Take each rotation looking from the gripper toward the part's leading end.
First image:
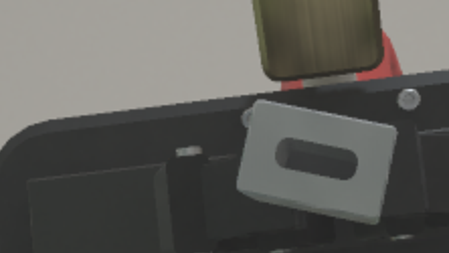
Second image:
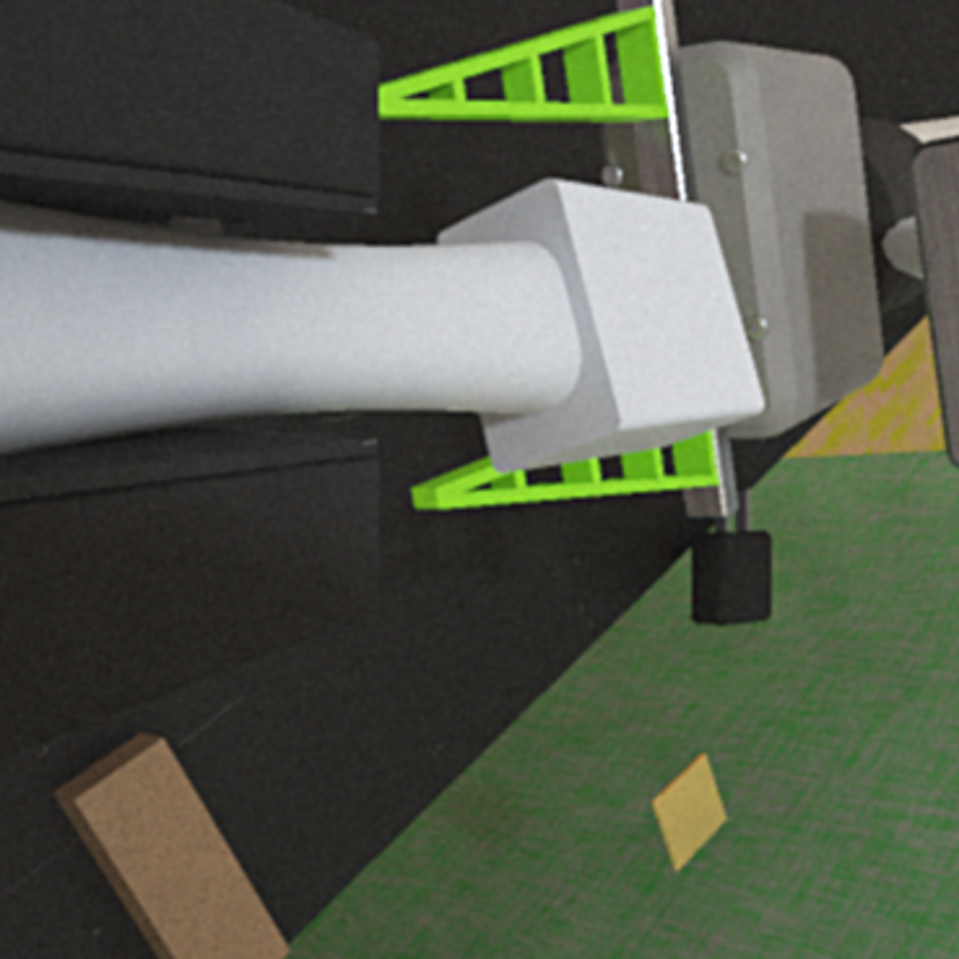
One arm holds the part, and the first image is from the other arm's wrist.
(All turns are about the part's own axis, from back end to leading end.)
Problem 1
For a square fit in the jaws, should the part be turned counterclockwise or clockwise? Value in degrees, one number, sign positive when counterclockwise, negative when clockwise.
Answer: -19
